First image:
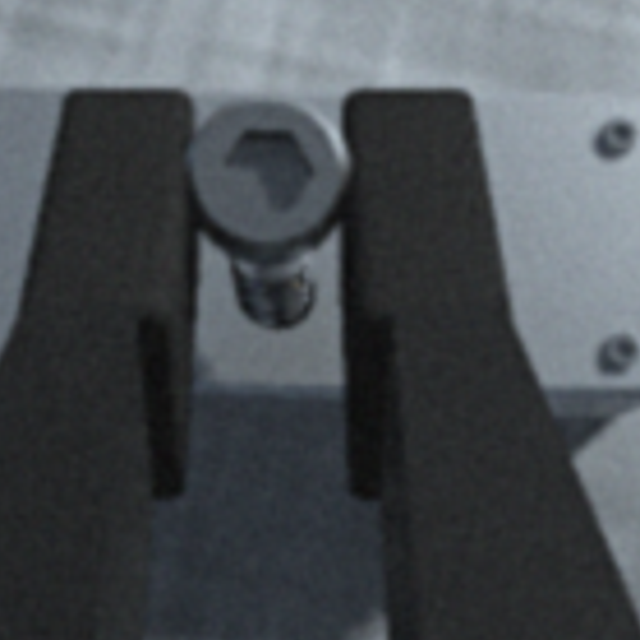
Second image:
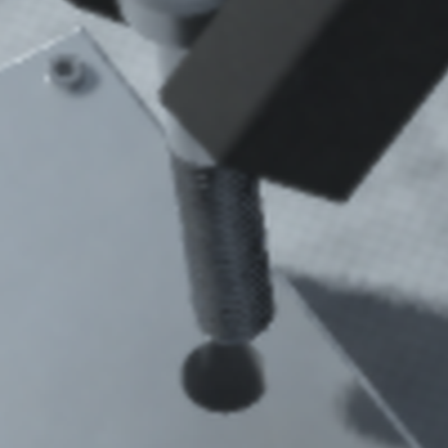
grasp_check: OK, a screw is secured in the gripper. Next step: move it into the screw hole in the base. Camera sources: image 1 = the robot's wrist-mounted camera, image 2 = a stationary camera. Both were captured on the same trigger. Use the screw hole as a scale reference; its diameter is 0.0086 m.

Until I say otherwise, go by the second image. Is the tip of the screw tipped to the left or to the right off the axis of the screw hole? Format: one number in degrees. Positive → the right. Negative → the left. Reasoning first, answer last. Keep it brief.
Tip at [234, 313]
30 mm back along its center line: [207, 116]
If it were straight, that would be at [229, 124]
The difference has a component of 21.7 px to the left
At about 11.2 px/mm, that's 21.7 / 11.2 = 1.9 mm
Its rear end leans asin(1.9 / 30) = 4° that way, so its tip points to the right
Final answer: 4
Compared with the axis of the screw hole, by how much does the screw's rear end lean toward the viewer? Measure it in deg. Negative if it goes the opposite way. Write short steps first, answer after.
If it were straight, the screw would be seen about 34° from end-on
It's seen about 36° from end-on
Its rear end leans 36 - 34 = 2° away from the viewer, so its tip points toward the viewer
Final answer: -2
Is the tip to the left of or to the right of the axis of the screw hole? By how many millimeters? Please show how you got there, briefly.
Tip at [234, 313], screw hole at [225, 375]
Gap along the axis ≈ 9.6 mm
Pushed straight in, it lands at [236, 369]
Its miss has a component of 11.2 px to the right
Scale that way ≈ 10.35 px/mm
Offset = 11.2 / 10.35 = 1.1 mm
Final answer: right, 1.1 mm
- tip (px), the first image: [272, 292]
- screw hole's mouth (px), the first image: [278, 293]
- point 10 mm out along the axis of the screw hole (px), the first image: [272, 280]
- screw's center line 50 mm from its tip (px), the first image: [266, 178]
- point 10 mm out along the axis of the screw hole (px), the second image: [223, 317]
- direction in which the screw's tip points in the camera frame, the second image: [0.11, 0.66, 0.74]
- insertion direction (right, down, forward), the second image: [0.05, 0.64, 0.76]
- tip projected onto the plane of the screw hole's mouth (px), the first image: [278, 304]
